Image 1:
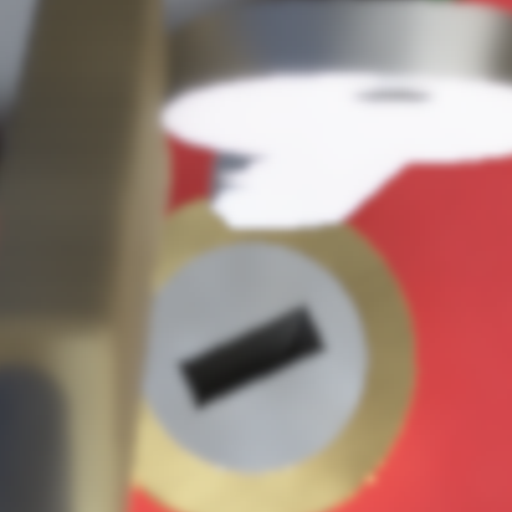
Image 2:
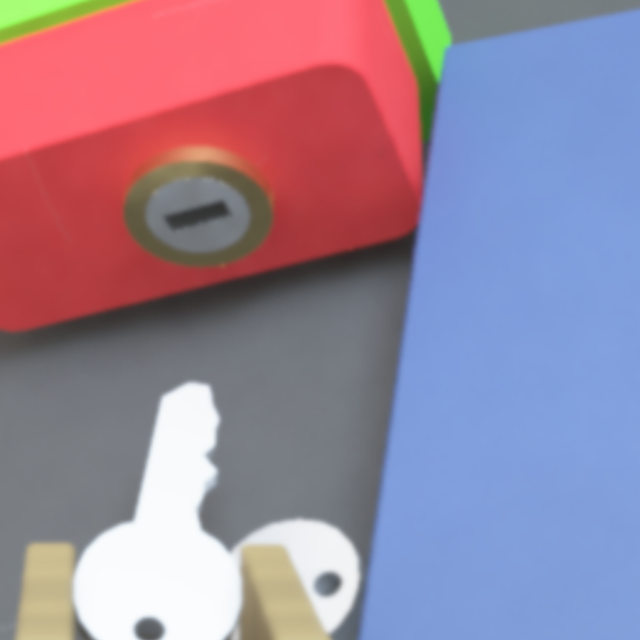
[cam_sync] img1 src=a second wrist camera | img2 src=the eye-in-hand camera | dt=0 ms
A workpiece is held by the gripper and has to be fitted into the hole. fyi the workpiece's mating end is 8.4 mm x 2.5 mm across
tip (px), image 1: (254, 202)
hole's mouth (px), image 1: (252, 356)
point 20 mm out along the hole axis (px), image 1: (274, 293)
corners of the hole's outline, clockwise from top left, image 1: (175, 363), (306, 302), (328, 350), (197, 412)
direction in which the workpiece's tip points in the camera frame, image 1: [-0.20, 0.34, 0.92]
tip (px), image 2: (198, 391)
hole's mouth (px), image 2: (197, 215)
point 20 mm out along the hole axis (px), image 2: (189, 324)
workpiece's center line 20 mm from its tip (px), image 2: (173, 514)
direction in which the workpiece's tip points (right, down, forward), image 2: [0.20, -0.72, 0.66]
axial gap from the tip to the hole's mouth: 28.3 mm
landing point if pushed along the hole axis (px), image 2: (208, 233)
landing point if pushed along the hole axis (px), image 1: (225, 302)
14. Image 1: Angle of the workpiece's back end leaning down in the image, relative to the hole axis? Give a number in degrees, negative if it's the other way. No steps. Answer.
3
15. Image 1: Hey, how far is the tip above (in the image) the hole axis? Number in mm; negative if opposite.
3.4
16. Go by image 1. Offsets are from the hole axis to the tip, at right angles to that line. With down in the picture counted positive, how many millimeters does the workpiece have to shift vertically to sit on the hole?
3.4 mm
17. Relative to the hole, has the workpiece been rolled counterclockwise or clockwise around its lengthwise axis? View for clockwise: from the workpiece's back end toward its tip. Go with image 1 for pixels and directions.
clockwise
